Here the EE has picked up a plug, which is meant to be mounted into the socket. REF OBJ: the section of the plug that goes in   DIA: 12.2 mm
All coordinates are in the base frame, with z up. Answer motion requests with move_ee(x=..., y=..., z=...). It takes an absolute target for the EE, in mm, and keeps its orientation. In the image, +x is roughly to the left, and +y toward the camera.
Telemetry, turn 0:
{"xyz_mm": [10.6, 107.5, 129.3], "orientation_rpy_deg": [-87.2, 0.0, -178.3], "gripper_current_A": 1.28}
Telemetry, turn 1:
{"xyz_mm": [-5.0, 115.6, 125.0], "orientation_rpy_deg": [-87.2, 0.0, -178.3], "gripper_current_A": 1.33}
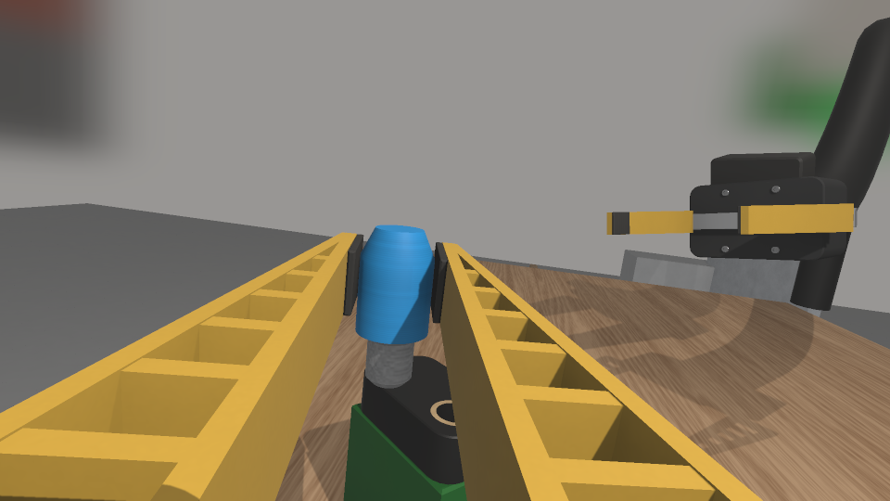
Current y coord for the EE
115.6
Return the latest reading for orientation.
[-87.2, 0.0, -178.3]
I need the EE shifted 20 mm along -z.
move_ee(x=-5.0, y=115.6, z=105.0)
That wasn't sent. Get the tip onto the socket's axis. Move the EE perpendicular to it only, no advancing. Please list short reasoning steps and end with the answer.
Now at [-5.0, 115.6, 125.0]
Move by [-22.6, -27.6, 0.0]
x: -5.0 - 22.6 = -27.6
y: 115.6 - 27.6 = 88.0
z: 125.0 + 0.0 = 125.0
Answer: move_ee(x=-27.6, y=88.0, z=125.0)
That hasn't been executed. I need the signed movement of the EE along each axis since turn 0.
[-15.6, 8.1, -4.3]
